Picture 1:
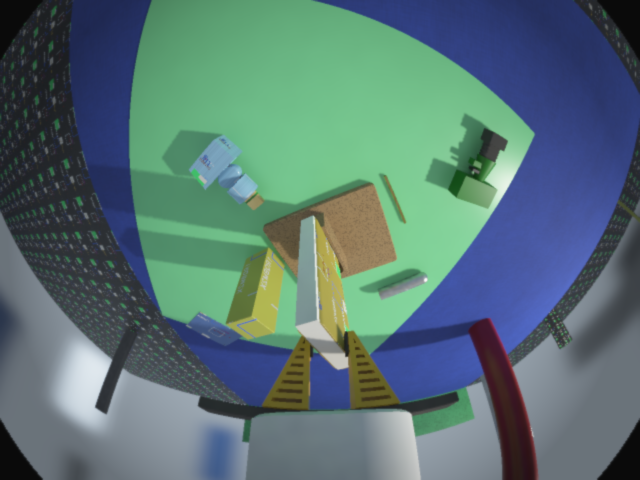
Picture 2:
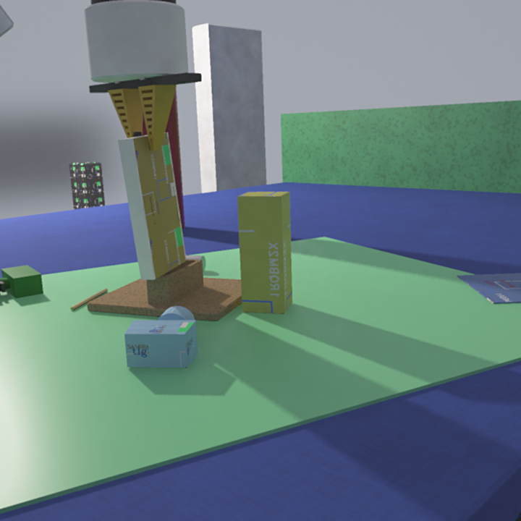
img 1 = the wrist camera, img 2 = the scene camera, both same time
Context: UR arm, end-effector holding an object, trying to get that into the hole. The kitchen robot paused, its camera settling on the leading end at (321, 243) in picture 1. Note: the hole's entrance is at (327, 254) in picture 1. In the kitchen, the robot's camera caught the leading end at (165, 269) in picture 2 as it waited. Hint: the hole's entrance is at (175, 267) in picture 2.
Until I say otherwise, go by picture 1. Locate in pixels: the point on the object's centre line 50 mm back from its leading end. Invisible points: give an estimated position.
(324, 280)
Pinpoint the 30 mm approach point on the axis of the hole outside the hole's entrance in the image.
(329, 277)
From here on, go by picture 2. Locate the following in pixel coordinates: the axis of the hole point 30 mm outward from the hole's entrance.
(173, 232)
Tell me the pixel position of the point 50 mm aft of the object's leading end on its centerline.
(155, 209)
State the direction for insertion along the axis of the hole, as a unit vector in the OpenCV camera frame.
[0.04, 0.98, 0.21]
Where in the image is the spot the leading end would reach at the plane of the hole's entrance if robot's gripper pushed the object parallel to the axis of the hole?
(165, 271)
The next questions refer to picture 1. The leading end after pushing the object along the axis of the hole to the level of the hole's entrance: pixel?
(321, 241)
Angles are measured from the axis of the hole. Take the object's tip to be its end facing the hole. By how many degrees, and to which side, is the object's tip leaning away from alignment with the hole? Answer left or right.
2 degrees, left
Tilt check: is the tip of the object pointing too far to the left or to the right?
left
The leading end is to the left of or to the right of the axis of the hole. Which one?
Left
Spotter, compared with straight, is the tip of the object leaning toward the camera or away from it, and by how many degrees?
Away from the camera, 4°
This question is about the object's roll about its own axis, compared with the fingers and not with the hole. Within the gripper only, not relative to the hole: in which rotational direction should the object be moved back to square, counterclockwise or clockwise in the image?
Clockwise
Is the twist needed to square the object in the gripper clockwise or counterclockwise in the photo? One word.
clockwise
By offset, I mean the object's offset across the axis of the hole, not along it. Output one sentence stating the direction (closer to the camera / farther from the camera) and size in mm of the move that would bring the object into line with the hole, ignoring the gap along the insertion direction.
Move it 16.0 mm farther from the camera.
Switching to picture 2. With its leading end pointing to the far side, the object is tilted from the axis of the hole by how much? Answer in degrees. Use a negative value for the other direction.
+1
